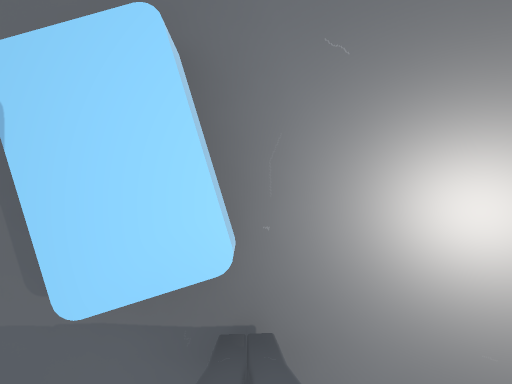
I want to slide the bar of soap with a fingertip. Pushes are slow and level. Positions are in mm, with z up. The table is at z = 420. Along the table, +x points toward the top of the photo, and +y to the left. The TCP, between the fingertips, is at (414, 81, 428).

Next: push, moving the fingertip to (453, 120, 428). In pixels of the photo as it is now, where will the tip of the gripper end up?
(134, 251)

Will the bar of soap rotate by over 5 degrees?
Yes.
